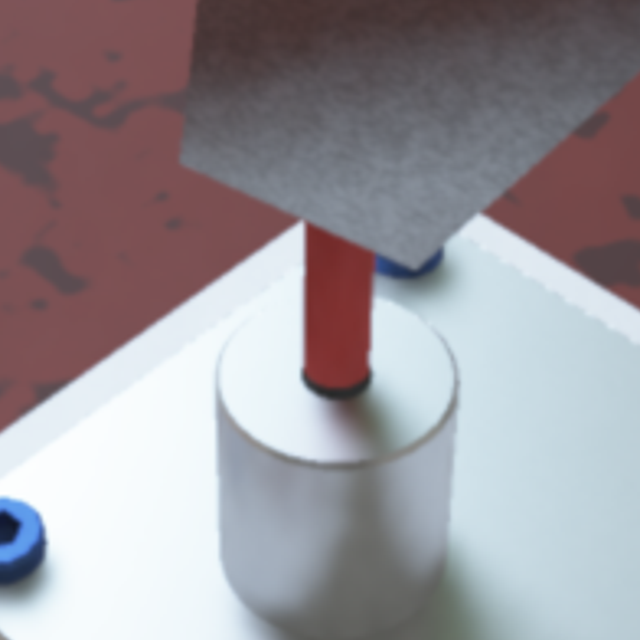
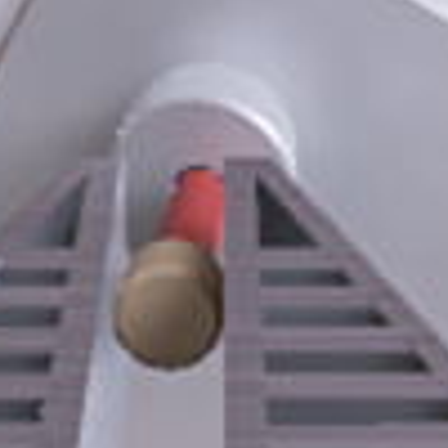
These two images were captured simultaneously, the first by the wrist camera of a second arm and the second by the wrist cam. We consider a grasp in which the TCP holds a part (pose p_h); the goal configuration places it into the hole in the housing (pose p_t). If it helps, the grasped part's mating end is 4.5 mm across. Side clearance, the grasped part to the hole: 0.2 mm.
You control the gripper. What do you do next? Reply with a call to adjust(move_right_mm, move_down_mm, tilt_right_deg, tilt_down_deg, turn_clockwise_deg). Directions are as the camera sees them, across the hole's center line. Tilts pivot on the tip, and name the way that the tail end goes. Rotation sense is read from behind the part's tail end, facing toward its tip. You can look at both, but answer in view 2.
adjust(0.0, 0.0, 0, 0, 0)
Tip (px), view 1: (336, 362)
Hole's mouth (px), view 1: (336, 373)
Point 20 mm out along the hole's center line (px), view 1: (341, 140)
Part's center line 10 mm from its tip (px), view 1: (339, 250)
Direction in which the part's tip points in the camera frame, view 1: [-0.02, 0.73, 0.68]
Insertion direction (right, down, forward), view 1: [-0.01, 0.74, 0.68]
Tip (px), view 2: (198, 196)
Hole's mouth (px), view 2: (198, 193)
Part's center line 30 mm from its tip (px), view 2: (169, 313)
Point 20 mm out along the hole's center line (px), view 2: (183, 262)
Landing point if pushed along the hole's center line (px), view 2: (199, 193)
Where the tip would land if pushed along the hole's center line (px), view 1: (336, 373)
